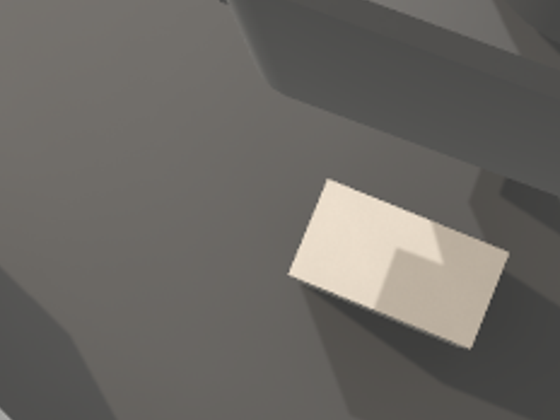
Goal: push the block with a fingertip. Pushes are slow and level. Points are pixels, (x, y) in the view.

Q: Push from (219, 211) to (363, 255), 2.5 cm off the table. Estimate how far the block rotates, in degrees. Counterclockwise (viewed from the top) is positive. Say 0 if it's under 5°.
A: 0
